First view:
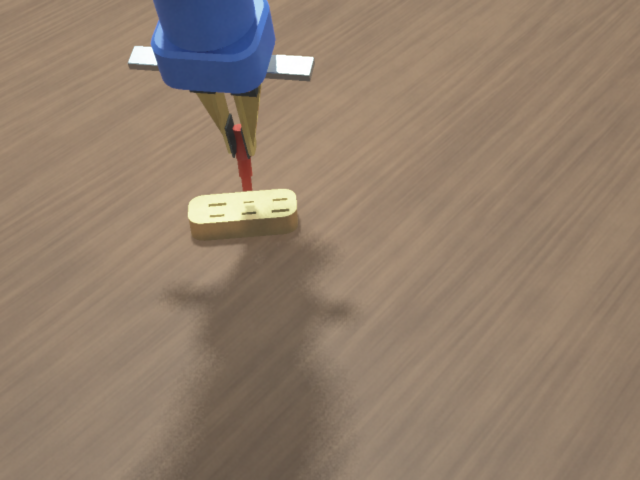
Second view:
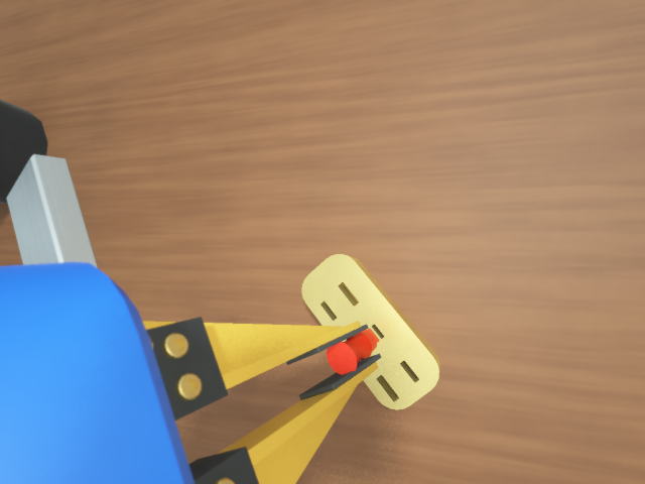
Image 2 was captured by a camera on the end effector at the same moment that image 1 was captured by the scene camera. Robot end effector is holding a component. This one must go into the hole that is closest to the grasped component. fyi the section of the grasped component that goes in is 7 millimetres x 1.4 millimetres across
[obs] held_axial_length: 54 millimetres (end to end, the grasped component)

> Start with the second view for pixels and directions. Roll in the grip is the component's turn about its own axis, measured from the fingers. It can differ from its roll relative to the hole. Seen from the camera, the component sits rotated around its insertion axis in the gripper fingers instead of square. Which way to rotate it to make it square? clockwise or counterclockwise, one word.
clockwise
